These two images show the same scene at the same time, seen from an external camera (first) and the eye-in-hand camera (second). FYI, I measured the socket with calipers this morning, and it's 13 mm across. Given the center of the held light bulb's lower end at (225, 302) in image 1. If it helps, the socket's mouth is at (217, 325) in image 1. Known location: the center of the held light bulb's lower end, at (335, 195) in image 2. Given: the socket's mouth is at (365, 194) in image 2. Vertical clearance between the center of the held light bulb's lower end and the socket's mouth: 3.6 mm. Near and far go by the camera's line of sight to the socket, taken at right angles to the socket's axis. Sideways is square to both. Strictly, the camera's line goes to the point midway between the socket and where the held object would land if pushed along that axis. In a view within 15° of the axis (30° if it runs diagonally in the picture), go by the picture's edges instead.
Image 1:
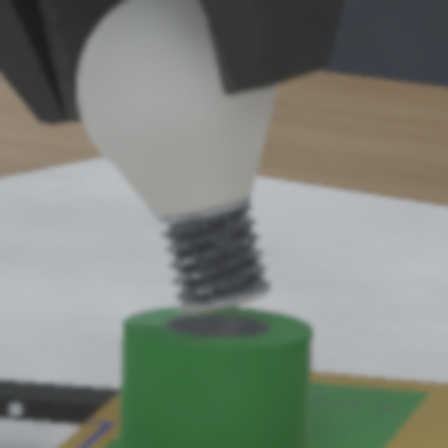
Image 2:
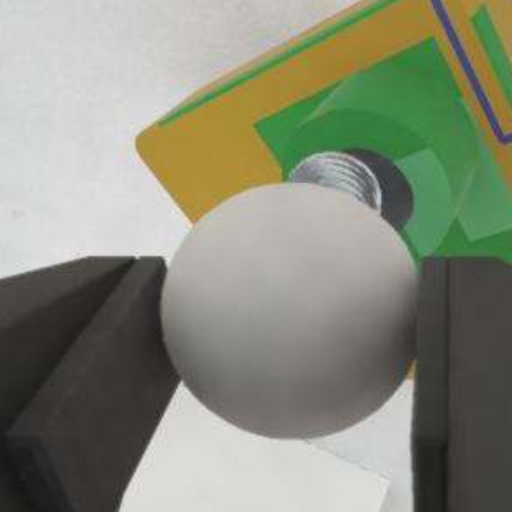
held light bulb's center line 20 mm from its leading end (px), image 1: (188, 139)
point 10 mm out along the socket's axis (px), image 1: (220, 244)
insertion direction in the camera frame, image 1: [-0.02, 0.95, 0.32]
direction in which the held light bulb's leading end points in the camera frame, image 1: [0.23, 0.95, 0.21]
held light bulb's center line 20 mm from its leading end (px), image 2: (309, 277)
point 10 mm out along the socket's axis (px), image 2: (337, 236)
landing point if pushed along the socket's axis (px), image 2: (345, 181)
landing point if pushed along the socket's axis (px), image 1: (224, 331)
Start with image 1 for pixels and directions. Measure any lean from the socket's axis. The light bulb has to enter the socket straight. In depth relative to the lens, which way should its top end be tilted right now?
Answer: Toward the lens
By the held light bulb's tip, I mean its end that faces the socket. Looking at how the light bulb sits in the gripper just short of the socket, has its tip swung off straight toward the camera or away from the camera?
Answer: Its tip has swung 5° toward the camera.
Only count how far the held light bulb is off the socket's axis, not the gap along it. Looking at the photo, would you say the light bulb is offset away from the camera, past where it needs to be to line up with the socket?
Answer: No
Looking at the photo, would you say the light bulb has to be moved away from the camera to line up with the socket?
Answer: Yes
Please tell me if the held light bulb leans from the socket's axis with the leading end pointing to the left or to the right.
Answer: right
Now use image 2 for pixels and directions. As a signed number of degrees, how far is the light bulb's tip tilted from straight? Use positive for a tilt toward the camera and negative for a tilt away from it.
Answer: -14°
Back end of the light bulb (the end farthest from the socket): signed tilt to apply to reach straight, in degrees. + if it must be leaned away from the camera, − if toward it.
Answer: 14°
